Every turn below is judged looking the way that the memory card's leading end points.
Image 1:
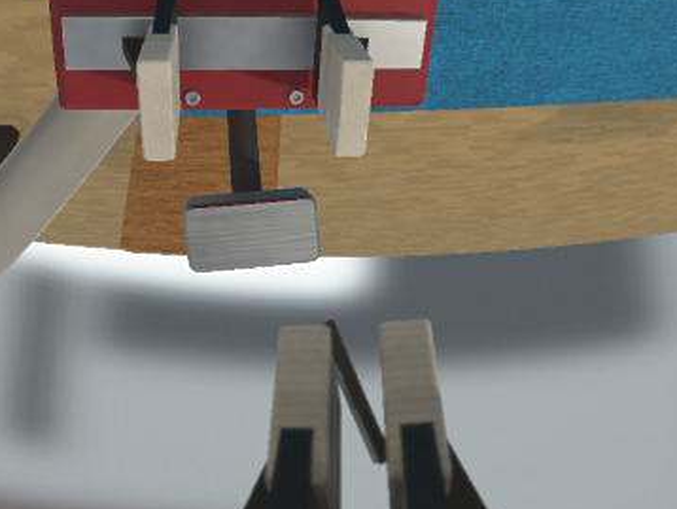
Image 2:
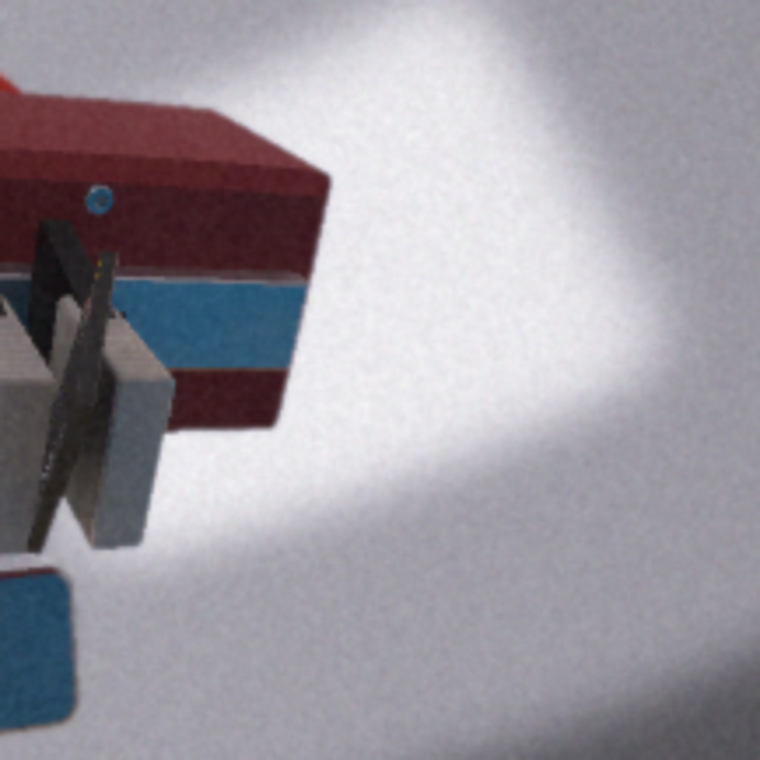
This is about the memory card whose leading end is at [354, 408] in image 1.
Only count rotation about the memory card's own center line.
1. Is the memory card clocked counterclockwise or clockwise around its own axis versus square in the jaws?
Counterclockwise
